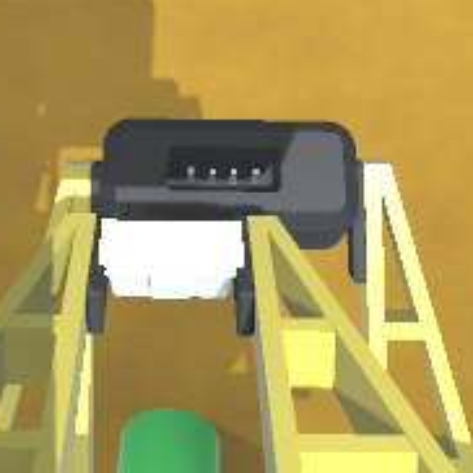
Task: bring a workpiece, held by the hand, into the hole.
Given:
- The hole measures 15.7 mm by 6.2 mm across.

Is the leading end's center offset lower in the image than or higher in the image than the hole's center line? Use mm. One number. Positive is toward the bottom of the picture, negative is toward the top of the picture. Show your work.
Leading end at (171, 274), hole at (224, 168)
Gap along the axis ≈ 0.2 mm
Pushed straight in, it lands at (171, 274)
Its miss has a component of 106.3 px toward the bottom of the picture
Scale that way ≈ 7.65 px/mm
Offset = 106.3 / 7.65 = 13.9 mm
Answer: +13.9
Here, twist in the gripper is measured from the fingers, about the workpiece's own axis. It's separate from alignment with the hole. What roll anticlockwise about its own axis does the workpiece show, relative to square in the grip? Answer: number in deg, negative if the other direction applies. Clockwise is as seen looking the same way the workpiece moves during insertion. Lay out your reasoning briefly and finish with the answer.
Across its leading end, its midline runs from (113, 273) to (228, 275)
Square in the fingers, that would run from (113, 273) to (228, 275)
So it's rolled about 0°
Answer: 0
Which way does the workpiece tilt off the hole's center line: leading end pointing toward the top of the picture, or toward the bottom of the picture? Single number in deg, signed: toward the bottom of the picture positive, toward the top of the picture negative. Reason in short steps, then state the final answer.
Leading end at (171, 274)
10 mm back along its center line: (171, 261)
If it were straight, that would be at (171, 261)
The difference has a component of 0.0 px toward the top of the picture
At about 8.45 px/mm, that's 0.0 / 8.45 = 0.0 mm
Its back end leans asin(0.0 / 10) = 0° that way
Answer: 0
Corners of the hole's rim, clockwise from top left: (167, 145), (280, 146), (282, 192), (166, 190)
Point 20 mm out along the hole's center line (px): (231, 128)
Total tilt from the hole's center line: 0 degrees
